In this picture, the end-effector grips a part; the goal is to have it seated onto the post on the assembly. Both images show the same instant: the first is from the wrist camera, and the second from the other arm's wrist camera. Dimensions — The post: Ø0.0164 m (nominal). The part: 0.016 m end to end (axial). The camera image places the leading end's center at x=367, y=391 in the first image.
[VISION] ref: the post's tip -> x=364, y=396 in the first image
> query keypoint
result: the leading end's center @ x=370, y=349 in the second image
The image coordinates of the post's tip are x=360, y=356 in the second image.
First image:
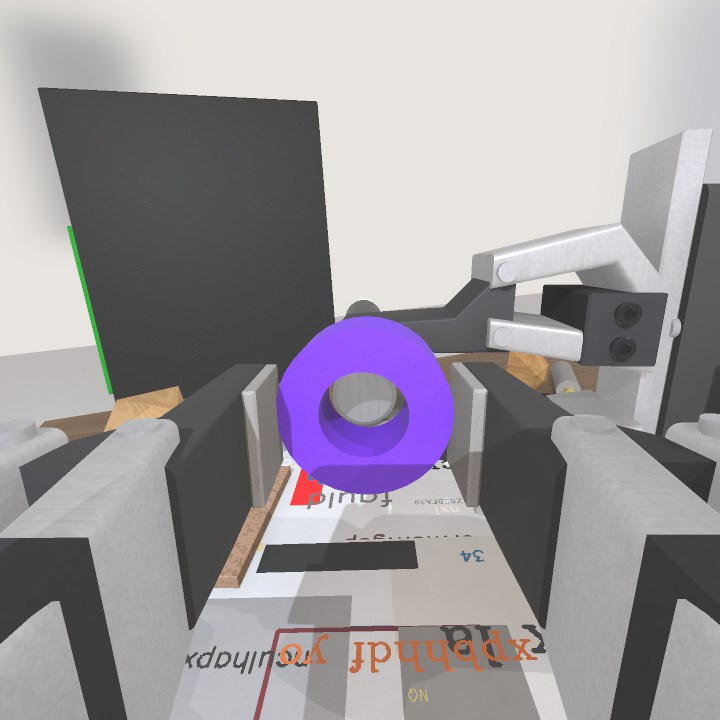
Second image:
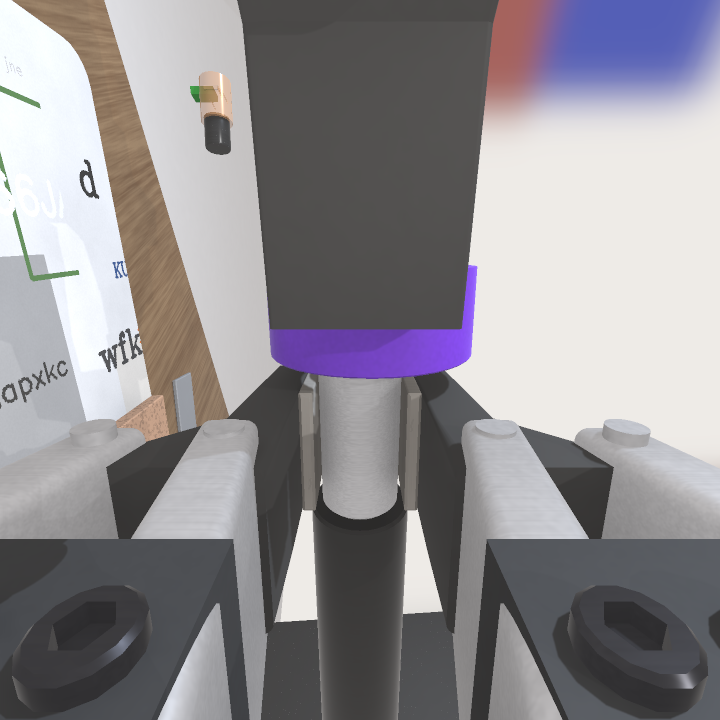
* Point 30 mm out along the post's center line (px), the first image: x=365, y=453
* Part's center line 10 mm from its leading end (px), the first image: x=364, y=406
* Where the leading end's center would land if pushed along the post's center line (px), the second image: x=370, y=357
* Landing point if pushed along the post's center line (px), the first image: x=367, y=389

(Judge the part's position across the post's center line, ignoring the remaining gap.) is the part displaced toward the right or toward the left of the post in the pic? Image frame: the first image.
toward the right

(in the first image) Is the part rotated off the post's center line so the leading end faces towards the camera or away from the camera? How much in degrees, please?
0 degrees

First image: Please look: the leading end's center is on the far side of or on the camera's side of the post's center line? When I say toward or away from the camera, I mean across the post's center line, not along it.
Camera's side

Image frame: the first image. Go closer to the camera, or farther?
Farther.

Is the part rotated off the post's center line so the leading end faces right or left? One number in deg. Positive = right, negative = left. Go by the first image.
+4

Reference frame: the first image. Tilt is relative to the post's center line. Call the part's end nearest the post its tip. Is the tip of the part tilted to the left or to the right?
The tip is tilted to the right.
